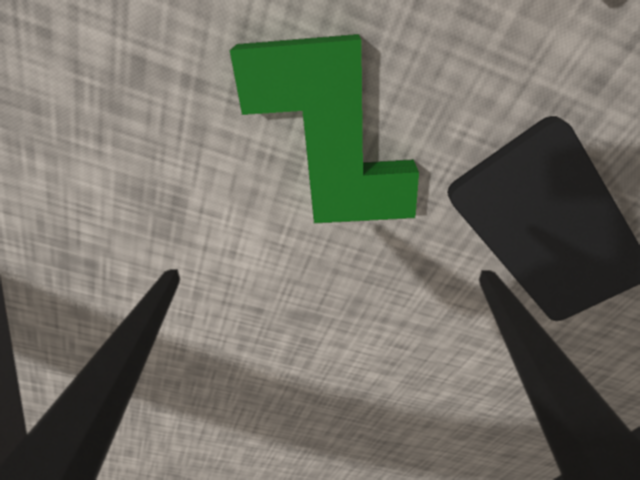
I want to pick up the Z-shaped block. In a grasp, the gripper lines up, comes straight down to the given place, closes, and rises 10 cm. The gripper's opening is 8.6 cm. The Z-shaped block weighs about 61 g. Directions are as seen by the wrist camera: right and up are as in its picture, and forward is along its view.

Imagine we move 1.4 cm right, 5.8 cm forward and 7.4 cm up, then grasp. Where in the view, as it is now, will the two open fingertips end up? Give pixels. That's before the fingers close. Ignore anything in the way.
[259, 93] and [456, 92]

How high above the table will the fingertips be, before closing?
2.4 cm

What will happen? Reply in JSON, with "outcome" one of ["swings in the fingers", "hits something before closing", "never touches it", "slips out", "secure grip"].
{"outcome": "never touches it"}

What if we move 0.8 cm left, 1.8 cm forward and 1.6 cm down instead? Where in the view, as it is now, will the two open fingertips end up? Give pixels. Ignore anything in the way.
[174, 316] and [432, 317]

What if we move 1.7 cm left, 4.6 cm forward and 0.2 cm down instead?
[180, 268] and [391, 269]

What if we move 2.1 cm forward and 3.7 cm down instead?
[201, 377] and [454, 379]

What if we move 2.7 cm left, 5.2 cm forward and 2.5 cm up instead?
[159, 203] and [364, 202]

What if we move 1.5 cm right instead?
[232, 274] and [533, 274]

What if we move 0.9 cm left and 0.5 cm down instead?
[146, 289] and [446, 290]
